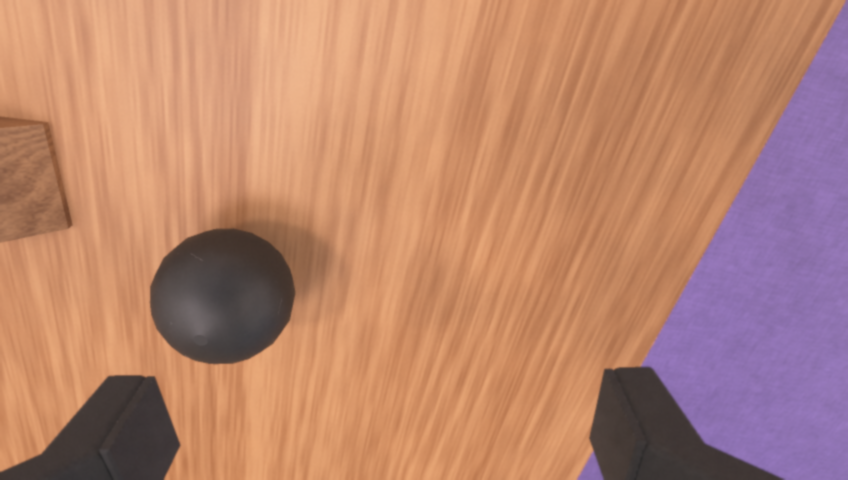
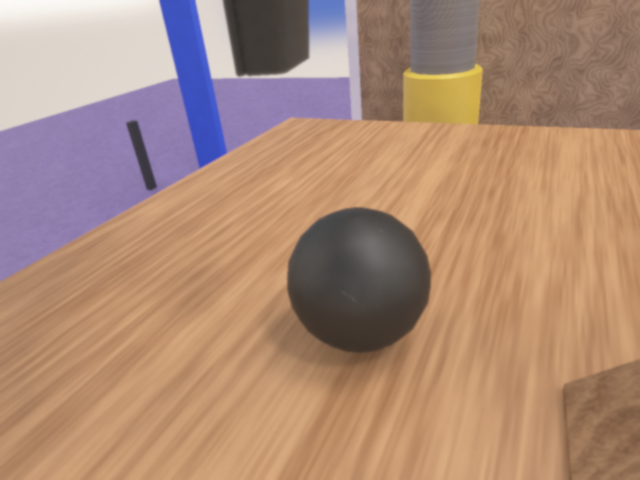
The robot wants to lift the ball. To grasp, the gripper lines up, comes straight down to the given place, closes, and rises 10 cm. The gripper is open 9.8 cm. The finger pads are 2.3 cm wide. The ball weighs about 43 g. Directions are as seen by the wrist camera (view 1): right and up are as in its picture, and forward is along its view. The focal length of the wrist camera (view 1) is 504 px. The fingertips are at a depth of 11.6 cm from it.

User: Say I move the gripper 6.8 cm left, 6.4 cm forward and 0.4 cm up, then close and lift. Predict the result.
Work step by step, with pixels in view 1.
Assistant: Open fingertips: [69, 337] and [343, 333]
Their height above the table: 4.5 cm
Way in: clear.
The fingers overlap it by 0.7 cm from their tips.
They meet a corner or a slope.
That's too steep for friction to hold.
Answer: It slips out of the fingers as they lift.

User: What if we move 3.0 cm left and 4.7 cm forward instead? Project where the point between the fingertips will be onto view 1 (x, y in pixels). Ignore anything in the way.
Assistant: [302, 358]

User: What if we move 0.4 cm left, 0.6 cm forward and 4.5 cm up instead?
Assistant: [368, 213]
